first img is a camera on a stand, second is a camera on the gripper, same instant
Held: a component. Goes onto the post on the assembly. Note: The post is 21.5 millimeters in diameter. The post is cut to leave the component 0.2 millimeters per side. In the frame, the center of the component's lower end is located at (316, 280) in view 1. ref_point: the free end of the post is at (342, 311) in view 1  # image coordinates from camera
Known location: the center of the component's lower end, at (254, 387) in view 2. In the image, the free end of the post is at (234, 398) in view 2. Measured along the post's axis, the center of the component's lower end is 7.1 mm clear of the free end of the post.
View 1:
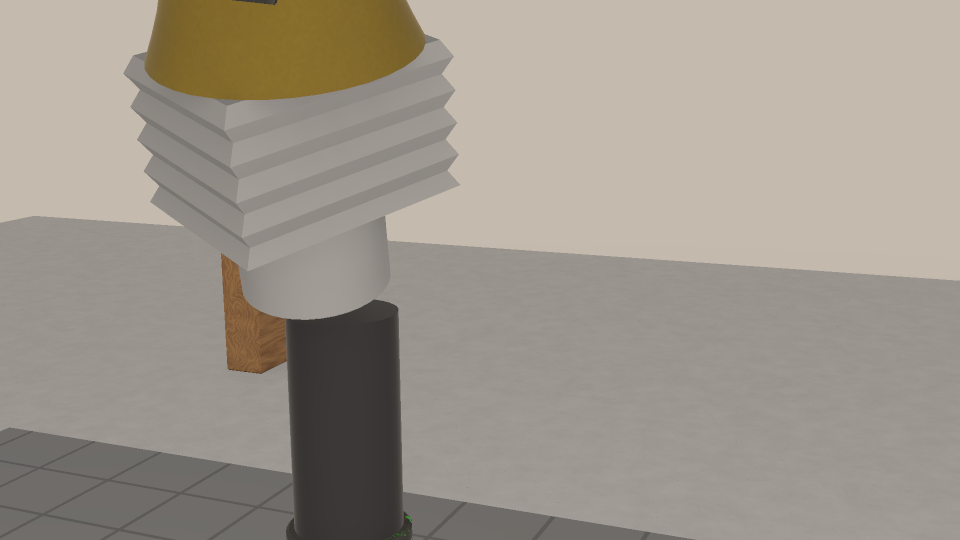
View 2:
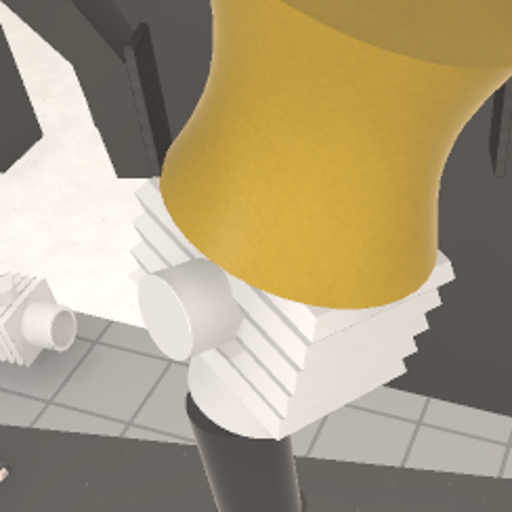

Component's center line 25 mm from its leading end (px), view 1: (300, 156)
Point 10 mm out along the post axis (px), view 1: (340, 259)
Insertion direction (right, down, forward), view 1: [0.01, 0.98, 0.21]
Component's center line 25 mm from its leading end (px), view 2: (280, 297)
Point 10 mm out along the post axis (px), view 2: (227, 365)
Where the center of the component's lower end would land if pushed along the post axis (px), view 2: (259, 409)
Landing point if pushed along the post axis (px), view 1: (318, 318)
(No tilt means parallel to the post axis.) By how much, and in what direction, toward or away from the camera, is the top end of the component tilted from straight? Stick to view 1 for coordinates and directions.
18° toward the camera
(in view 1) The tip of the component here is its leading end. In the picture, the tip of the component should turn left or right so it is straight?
left
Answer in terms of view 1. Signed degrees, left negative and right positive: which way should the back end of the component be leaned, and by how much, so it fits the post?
+4°
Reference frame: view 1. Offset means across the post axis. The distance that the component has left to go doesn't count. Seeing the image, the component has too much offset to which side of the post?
The left
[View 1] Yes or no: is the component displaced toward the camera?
Yes
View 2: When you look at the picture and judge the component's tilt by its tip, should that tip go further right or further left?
The tip should go further right.
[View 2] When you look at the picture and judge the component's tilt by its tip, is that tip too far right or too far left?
The tip is too far left.
